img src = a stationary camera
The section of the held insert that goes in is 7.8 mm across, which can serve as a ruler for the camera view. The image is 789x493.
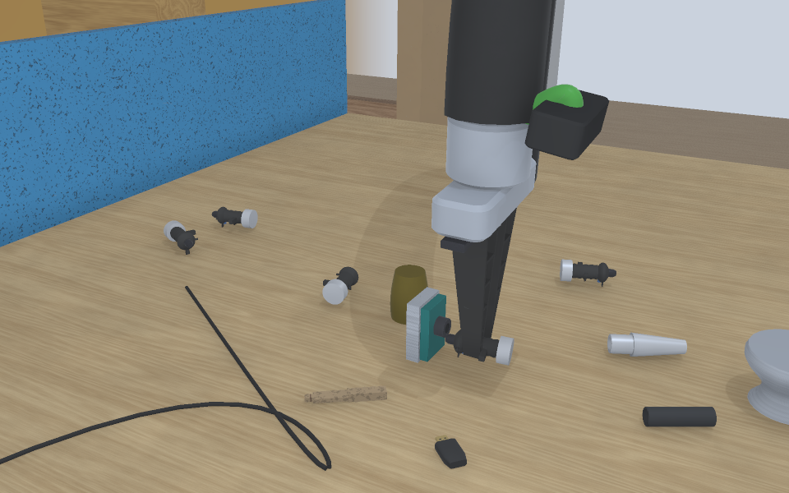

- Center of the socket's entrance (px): [447, 328]
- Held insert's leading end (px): [445, 338]
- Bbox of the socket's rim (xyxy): [444, 323, 449, 333]
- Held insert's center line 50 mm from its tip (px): [510, 351]
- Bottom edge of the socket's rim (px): [445, 333]
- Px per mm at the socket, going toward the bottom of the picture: 1.3
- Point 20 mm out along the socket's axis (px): [471, 334]
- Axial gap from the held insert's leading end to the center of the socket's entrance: 3 mm
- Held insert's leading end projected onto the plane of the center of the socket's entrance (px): [442, 337]
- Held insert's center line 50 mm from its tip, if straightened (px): [507, 355]

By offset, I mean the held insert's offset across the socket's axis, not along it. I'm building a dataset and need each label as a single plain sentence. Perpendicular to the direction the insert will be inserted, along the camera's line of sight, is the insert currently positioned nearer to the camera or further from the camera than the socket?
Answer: It is positioned nearer to the camera.

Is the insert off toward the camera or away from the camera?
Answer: toward the camera

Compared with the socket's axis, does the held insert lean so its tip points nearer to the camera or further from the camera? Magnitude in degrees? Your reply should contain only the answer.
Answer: Nearer, 11 degrees

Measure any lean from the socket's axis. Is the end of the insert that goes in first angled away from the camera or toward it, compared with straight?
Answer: toward

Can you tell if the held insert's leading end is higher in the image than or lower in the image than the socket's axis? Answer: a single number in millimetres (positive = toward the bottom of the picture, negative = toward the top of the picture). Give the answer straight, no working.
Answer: 8

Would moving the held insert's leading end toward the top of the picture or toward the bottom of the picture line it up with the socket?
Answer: Up
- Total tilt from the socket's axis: 12 degrees
